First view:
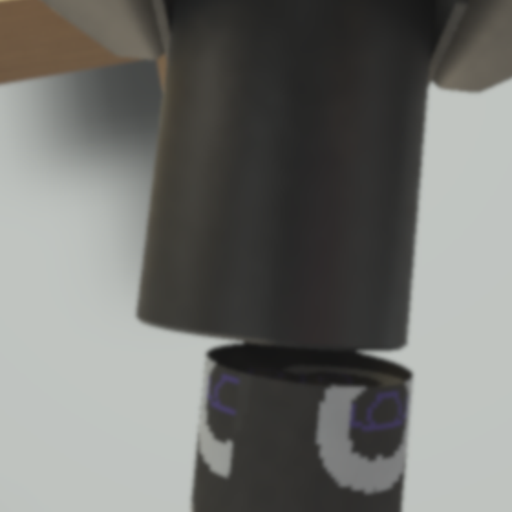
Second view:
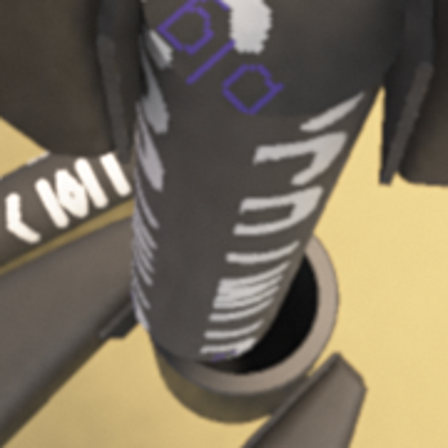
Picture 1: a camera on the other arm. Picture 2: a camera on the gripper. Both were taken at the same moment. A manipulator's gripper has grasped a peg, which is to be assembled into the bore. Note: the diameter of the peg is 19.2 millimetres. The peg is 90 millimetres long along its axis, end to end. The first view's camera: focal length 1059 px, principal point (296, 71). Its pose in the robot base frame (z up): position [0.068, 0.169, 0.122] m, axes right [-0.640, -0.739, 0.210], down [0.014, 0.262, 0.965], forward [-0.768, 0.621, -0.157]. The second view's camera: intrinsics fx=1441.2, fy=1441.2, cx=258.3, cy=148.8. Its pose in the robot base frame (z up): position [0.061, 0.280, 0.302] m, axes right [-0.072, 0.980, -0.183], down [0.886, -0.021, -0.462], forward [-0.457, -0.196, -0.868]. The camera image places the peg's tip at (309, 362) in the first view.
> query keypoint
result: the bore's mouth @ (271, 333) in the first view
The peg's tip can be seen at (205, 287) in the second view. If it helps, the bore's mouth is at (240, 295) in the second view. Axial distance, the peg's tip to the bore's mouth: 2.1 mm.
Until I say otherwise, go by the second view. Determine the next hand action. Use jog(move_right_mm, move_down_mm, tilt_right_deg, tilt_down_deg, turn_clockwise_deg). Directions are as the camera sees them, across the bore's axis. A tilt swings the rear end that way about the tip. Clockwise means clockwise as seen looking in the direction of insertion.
jog(4.6, 0.7, -3, 4, 0)
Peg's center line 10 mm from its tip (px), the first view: (299, 474)
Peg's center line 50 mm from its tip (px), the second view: (234, 167)
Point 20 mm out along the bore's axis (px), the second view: (245, 267)
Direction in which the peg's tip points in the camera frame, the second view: [-0.09, 0.32, 0.94]
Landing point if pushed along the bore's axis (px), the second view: (205, 289)
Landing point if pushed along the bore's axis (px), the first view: (311, 339)

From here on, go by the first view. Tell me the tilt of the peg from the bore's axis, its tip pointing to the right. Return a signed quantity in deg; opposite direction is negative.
-0.2

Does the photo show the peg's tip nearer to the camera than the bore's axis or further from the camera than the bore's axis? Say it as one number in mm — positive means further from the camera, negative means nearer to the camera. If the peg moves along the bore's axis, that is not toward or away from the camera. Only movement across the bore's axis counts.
-2.7

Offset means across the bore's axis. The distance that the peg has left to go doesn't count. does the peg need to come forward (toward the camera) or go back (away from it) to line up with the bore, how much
back, 2.7 mm
